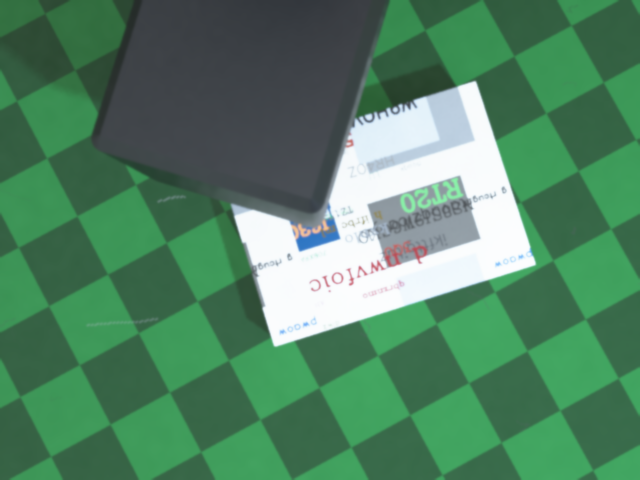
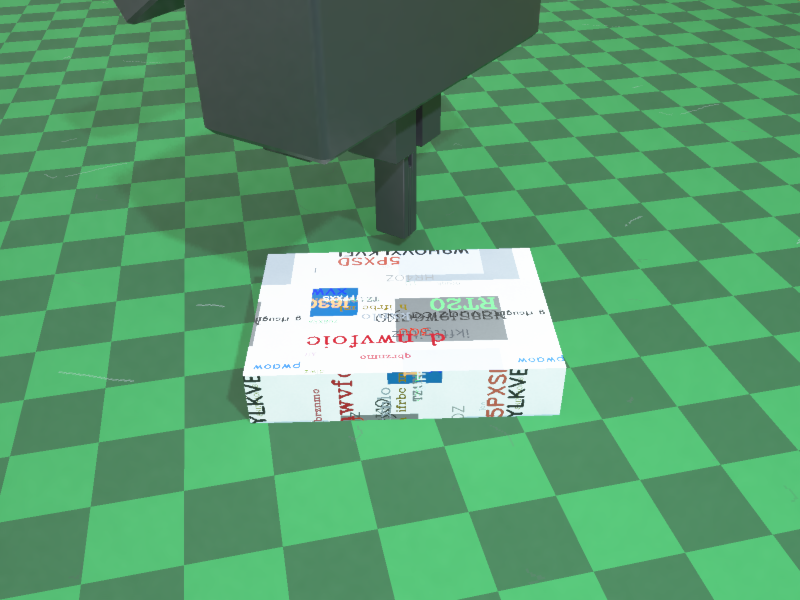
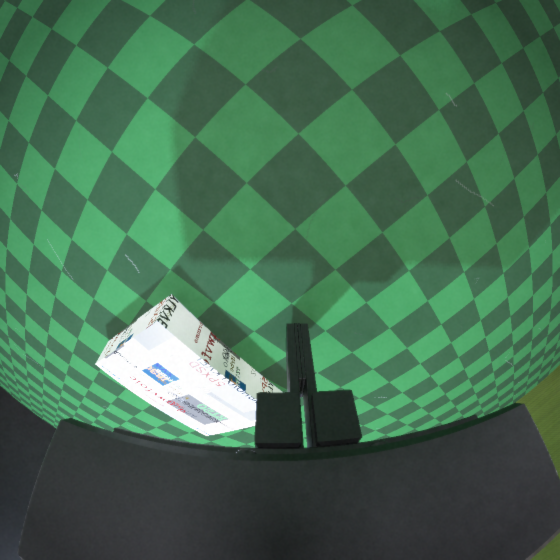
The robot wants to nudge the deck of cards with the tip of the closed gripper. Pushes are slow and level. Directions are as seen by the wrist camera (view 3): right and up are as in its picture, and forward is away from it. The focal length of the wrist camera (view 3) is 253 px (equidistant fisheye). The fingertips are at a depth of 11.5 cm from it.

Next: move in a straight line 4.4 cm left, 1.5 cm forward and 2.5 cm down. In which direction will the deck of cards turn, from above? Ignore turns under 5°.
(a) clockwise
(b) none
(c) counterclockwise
b

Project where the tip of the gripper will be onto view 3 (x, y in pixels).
[214, 370]

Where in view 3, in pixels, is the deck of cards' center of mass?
[190, 383]
